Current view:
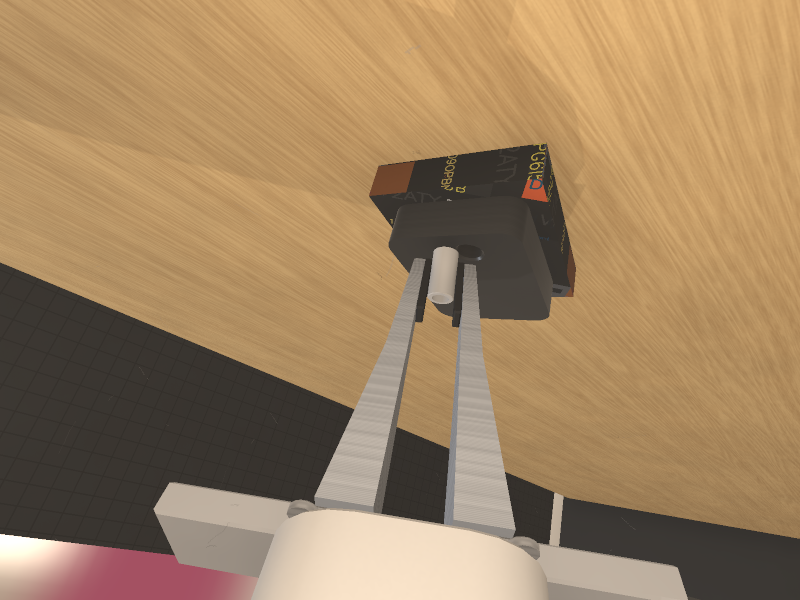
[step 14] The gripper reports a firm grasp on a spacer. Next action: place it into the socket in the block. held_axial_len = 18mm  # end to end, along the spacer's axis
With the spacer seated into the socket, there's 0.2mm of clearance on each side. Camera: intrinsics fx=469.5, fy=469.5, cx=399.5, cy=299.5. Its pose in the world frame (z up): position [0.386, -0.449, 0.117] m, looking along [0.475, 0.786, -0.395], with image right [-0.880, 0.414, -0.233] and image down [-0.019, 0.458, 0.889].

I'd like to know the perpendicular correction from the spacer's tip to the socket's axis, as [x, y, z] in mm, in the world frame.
[-7.5, 2.8, 0.0]
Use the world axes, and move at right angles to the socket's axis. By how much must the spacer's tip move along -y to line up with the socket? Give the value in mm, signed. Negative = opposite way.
-2.8
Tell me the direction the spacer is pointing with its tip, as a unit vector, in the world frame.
[0.08, -0.03, -1.00]
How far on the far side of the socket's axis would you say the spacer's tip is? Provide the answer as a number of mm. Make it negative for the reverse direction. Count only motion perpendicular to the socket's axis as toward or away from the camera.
0.6
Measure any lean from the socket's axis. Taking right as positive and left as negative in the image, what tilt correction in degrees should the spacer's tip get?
4.9°
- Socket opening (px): (469, 253)
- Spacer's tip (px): (446, 253)
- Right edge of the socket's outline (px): (482, 255)
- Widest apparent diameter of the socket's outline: 26 px
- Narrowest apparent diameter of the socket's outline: 13 px
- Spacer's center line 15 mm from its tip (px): (441, 290)
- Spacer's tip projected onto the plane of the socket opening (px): (446, 249)
